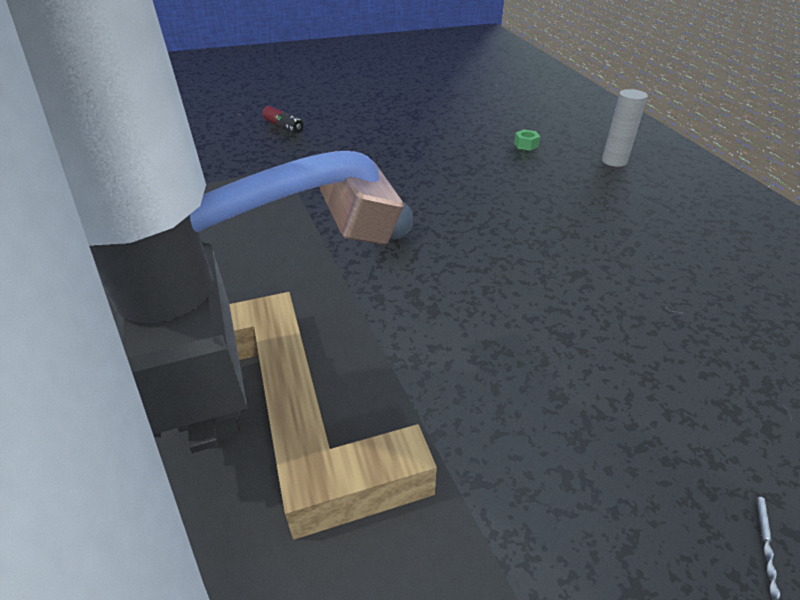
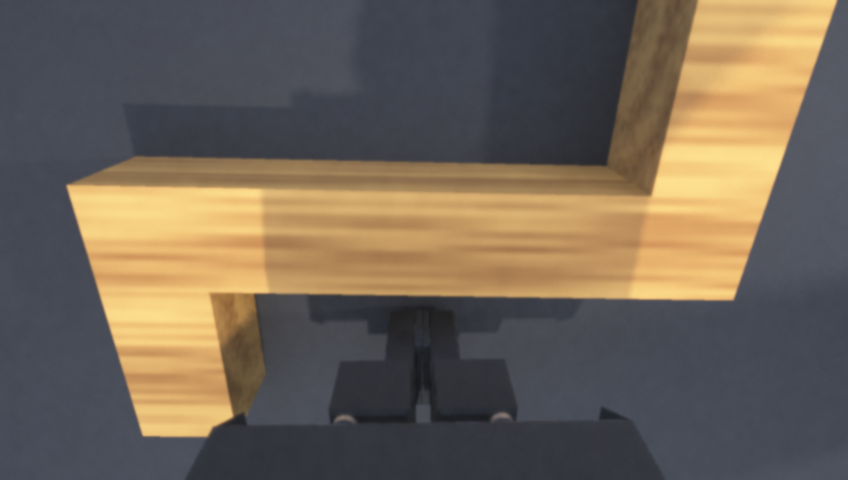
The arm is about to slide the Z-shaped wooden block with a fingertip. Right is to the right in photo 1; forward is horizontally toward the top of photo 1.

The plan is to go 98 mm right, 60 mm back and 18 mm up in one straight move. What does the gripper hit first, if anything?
The Z-shaped wooden block
